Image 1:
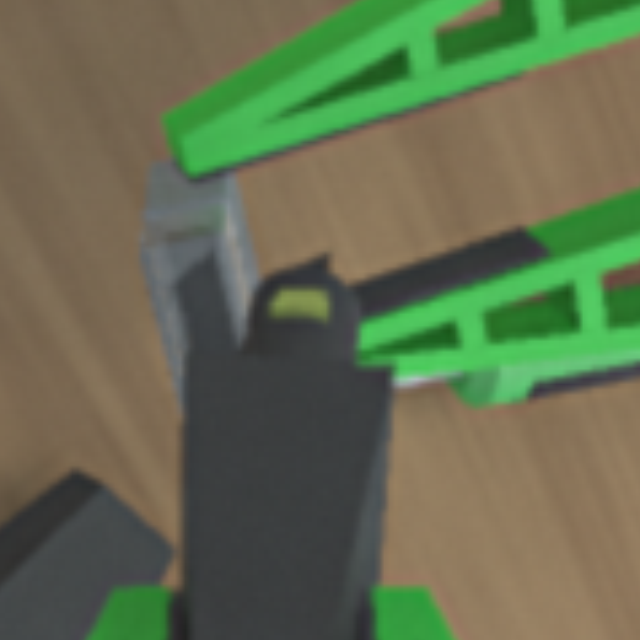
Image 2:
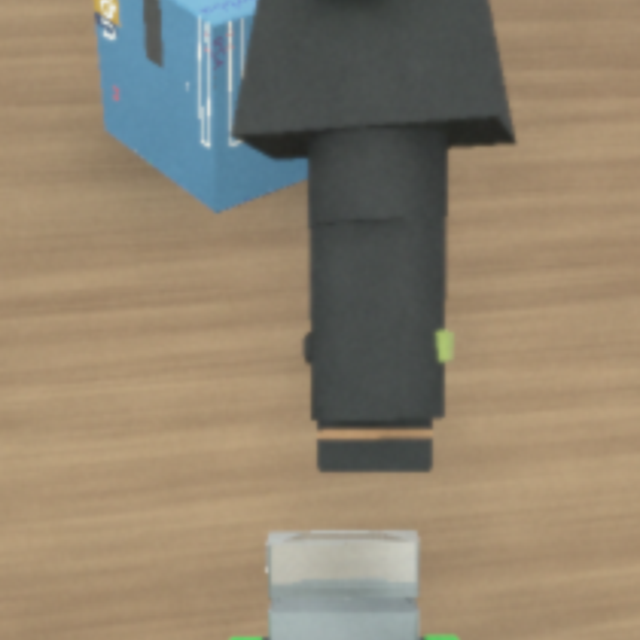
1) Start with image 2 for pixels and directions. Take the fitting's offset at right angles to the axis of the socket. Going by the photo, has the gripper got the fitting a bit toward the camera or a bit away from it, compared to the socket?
A bit toward the camera, 11.1 mm.
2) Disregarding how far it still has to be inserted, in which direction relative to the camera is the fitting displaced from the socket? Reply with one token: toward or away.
toward
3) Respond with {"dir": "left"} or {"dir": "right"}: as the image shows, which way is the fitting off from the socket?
{"dir": "right"}
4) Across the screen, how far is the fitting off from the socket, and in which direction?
4.4 mm to the right
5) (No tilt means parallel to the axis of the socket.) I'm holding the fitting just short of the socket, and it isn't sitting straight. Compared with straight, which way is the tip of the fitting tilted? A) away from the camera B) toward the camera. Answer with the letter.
B
